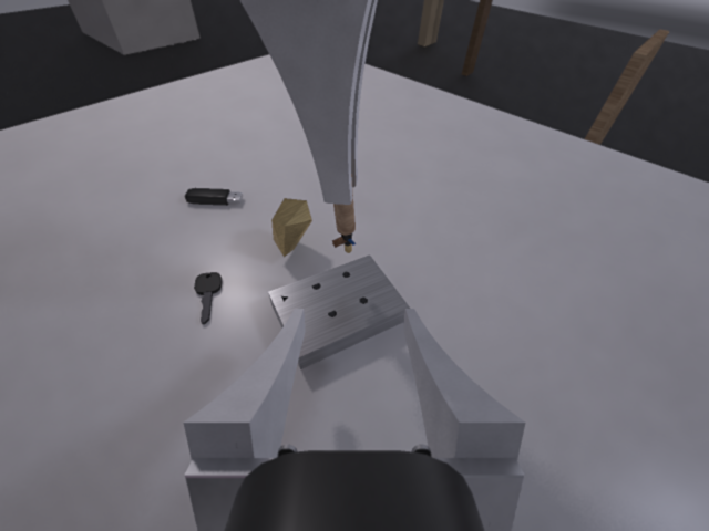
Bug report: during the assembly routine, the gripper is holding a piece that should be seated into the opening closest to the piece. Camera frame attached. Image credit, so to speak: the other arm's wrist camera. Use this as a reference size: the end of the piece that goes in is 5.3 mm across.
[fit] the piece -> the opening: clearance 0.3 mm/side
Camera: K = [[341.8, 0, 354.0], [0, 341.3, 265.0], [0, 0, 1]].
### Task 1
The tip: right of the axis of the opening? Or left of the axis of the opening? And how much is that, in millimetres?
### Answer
Right, 1 mm
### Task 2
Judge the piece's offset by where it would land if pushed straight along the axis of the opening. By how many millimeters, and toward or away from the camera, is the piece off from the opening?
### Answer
4 mm toward the camera.
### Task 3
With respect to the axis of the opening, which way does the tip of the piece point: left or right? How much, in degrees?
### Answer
Right, 6°
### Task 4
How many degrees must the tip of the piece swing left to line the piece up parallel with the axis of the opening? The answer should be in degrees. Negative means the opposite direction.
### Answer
6
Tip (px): [348, 251]
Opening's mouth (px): [346, 274]
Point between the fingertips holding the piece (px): [341, 193]
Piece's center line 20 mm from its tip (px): [346, 229]
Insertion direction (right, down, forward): [-0.04, 0.67, 0.75]
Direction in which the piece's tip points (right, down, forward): [0.06, 0.67, 0.74]
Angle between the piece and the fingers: 0°
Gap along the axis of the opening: 29 mm
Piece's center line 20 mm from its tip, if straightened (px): [349, 229]
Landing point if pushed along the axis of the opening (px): [347, 278]
